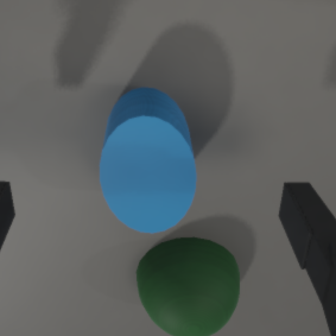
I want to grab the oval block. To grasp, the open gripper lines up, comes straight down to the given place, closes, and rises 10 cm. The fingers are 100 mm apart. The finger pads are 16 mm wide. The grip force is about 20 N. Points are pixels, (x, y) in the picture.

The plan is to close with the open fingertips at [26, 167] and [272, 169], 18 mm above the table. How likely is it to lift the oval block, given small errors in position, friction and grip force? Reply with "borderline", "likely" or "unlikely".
likely
